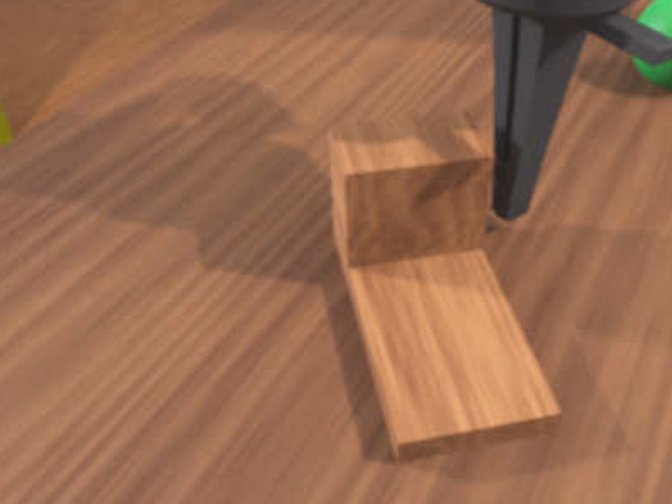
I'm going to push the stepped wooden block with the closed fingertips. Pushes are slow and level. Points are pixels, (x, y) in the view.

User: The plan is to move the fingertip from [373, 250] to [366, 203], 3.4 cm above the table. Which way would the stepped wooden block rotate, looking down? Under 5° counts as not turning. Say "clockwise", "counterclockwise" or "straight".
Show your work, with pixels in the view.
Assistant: In the view, it goes mostly up.
The center of mass is at [419, 246]. Projected to the push's height, it's at [420, 221].
The push's line passes left of the center of mass.
Pushing up, left of the center of mass, turns it clockwise.
Answer: clockwise
